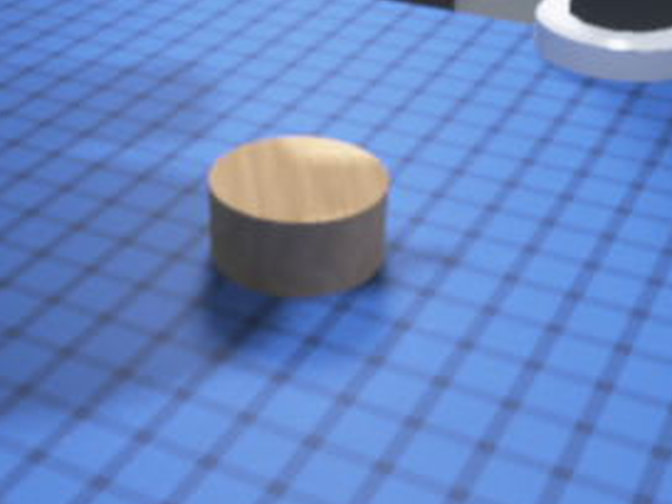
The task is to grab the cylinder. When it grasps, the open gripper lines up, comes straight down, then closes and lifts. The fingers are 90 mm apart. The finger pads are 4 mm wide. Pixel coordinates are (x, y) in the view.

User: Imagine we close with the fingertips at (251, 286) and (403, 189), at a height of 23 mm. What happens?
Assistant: A finger catches its edge, and pushes it aside.
